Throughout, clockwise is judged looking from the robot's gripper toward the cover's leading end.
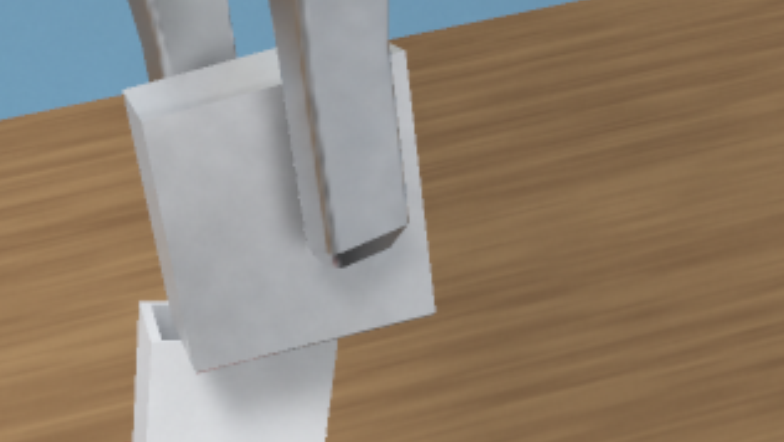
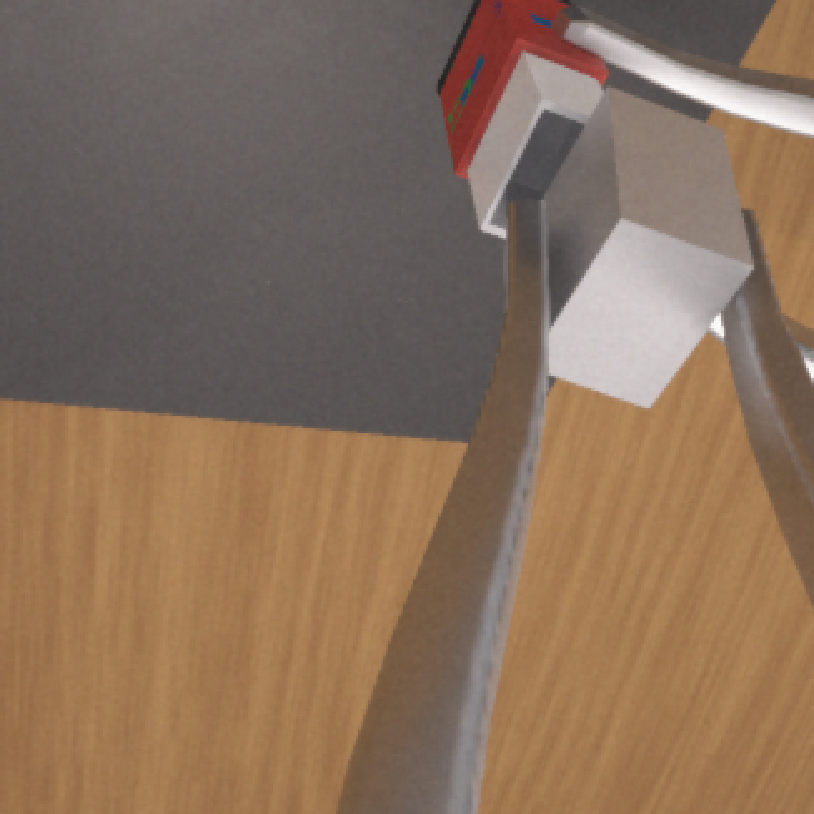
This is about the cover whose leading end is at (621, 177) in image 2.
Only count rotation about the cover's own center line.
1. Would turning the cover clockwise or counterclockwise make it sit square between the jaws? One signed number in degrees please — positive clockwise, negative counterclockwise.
-21.7
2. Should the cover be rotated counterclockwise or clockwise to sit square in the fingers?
counterclockwise
